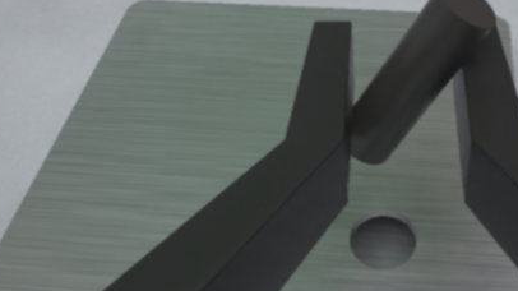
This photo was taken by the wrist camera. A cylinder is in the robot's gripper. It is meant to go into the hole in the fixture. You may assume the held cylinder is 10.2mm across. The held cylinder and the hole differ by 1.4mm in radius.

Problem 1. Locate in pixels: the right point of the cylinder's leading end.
(390, 149)
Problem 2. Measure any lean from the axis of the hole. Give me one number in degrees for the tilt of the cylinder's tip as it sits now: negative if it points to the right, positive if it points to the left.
+29°
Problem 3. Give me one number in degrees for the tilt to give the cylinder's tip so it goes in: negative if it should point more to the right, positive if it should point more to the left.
-29°
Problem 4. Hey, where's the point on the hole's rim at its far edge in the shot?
(382, 209)
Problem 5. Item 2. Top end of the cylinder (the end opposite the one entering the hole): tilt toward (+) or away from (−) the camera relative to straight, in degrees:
-4°
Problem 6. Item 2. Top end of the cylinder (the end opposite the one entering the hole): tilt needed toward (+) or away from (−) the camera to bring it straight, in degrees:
4°
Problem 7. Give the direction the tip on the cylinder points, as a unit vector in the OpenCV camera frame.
[-0.48, 0.71, 0.51]
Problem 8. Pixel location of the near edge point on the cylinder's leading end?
(365, 163)
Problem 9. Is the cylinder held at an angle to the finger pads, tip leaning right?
No
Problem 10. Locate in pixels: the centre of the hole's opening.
(383, 238)
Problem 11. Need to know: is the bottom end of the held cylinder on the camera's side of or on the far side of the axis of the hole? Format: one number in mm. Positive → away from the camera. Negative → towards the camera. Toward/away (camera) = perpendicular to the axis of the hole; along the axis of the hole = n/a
3.1
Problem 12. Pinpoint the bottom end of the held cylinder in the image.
(364, 140)
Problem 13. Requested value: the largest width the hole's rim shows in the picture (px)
67
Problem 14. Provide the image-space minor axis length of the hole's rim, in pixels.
60
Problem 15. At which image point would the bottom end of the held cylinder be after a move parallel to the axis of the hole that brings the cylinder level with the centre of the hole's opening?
(367, 224)
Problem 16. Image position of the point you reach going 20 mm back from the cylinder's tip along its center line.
(423, 62)
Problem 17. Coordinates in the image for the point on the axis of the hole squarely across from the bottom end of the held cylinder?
(382, 154)
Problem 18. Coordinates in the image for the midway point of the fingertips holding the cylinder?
(404, 54)
